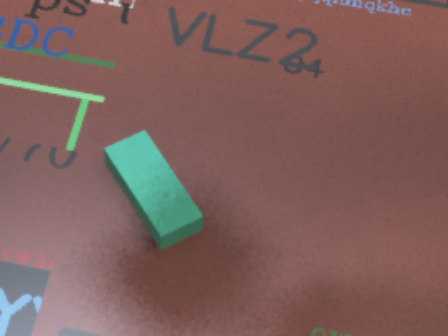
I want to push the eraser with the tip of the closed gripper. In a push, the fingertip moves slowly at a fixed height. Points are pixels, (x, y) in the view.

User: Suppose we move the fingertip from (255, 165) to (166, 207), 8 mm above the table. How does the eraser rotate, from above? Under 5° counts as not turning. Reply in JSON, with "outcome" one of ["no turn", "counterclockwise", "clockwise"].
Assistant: {"outcome": "clockwise"}
